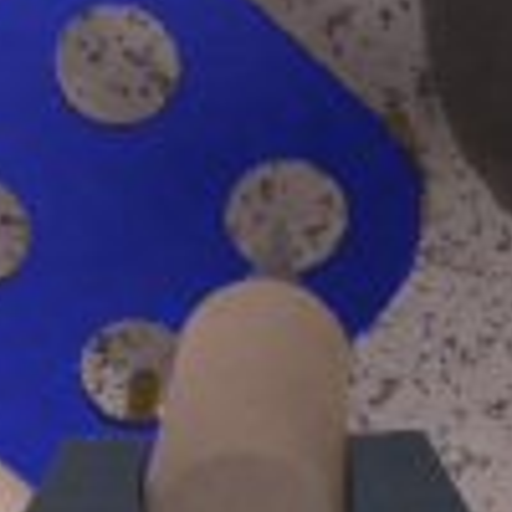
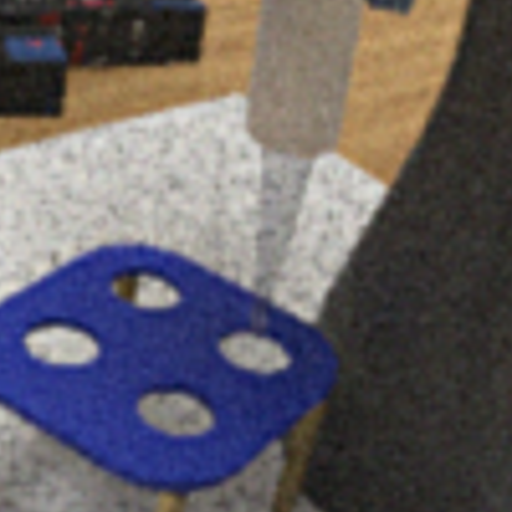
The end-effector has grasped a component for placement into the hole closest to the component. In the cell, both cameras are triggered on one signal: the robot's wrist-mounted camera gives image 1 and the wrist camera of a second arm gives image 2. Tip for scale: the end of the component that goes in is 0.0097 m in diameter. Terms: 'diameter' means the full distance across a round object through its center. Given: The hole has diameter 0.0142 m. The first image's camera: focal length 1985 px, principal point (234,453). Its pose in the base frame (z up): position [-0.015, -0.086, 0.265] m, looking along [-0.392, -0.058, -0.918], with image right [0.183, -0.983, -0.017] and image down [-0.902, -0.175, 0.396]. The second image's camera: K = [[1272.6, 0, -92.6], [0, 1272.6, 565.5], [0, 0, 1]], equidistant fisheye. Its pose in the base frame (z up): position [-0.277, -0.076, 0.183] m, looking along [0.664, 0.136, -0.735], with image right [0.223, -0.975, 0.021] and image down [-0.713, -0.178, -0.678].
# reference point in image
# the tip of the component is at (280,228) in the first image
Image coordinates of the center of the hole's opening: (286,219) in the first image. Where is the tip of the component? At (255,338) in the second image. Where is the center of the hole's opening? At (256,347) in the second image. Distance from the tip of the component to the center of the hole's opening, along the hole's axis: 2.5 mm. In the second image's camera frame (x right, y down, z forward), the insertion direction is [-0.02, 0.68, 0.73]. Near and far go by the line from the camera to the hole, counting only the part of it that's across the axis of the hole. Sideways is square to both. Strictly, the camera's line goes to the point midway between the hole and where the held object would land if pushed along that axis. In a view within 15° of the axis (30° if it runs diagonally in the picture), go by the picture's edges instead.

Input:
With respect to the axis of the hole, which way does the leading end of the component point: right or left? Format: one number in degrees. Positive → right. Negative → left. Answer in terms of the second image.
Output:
2
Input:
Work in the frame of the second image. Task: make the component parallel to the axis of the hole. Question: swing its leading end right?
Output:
no
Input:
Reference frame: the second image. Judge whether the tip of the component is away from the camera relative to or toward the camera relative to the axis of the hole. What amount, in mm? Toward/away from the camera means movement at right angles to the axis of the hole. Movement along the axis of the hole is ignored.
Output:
toward, 1 mm
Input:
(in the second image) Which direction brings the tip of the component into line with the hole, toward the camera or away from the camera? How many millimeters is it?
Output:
away, 1 mm
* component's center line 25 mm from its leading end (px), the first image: (271,298)
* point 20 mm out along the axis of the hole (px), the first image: (287,273)
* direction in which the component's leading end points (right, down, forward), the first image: [0.06, -0.39, 0.92]
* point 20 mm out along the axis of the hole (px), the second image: (277,260)
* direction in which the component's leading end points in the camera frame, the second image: [0.02, 0.68, 0.73]
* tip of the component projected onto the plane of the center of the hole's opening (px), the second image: (252,348)
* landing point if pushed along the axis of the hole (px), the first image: (280,222)
